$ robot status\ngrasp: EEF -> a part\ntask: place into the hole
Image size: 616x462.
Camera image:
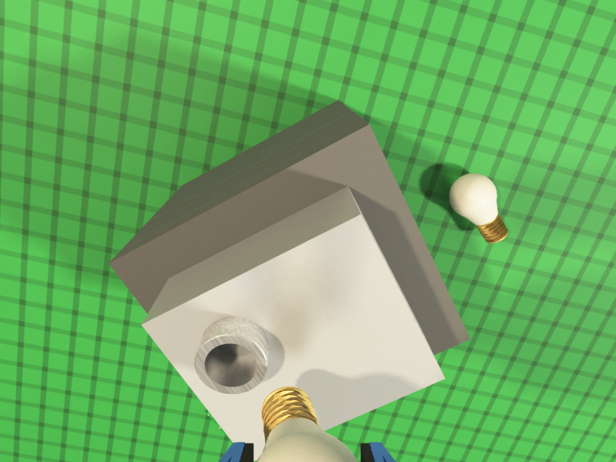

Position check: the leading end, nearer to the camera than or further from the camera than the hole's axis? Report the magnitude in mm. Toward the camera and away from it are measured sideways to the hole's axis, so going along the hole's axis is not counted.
further, 9 mm

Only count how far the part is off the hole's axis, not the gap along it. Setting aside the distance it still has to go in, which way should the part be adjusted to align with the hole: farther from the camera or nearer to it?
Nearer

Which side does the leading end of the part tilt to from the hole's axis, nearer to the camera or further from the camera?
further

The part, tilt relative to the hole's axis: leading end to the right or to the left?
left

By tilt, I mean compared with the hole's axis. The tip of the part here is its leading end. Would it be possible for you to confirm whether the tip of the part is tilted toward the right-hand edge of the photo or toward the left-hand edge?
It is tilted toward the left-hand edge.

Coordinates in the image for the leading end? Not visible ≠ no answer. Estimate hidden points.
(286, 407)

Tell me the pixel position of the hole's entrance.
(230, 365)

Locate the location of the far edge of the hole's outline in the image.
(229, 386)

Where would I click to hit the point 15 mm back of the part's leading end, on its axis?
(293, 438)

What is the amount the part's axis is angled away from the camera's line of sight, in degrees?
36°

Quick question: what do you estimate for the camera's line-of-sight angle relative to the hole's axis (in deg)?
38°

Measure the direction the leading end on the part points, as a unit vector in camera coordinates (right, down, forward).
[-0.19, -0.23, 0.95]

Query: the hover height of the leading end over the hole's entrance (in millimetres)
8 mm

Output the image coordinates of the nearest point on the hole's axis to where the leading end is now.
(227, 381)

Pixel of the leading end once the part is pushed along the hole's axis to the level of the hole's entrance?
(286, 391)
